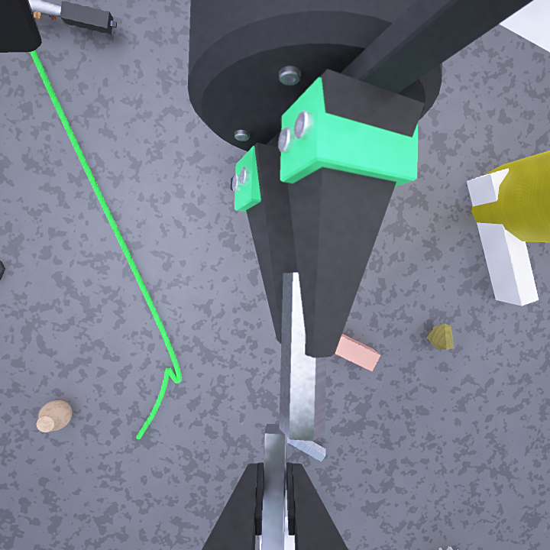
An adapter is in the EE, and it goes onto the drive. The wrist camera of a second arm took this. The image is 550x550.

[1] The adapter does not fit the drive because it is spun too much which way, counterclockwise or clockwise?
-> clockwise
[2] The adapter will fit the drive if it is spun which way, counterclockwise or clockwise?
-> counterclockwise
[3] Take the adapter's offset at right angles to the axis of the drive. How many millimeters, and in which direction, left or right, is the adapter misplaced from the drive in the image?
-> 7.4 mm, right
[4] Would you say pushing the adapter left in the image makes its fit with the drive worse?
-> No
